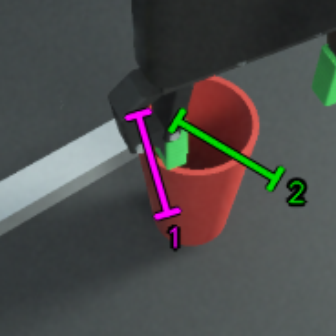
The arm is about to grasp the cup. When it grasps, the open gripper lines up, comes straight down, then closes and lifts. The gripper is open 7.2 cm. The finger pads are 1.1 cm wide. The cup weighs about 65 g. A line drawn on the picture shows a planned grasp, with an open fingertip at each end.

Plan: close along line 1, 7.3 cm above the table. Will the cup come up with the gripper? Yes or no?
No
